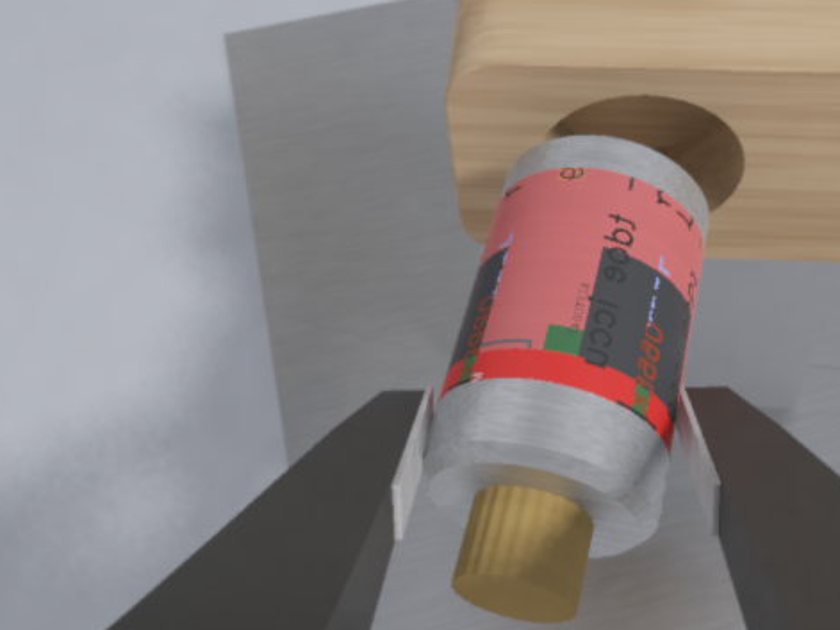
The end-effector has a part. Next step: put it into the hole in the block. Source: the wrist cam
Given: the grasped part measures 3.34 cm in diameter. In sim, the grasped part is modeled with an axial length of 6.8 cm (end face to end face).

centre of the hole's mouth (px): (639, 168)
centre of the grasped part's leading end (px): (607, 197)
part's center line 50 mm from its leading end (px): (542, 475)
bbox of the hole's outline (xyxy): [536, 95, 744, 231]
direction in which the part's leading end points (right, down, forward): [0.22, -0.81, 0.54]
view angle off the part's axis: 51°
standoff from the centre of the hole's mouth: 11 mm
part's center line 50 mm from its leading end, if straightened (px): (601, 482)
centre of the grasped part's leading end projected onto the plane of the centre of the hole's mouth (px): (608, 146)

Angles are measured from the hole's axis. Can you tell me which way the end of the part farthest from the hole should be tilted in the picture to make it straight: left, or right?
Right

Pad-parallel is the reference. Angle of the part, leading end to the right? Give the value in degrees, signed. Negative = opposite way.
13

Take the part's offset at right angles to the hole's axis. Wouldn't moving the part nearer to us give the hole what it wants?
No
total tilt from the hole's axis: 9°
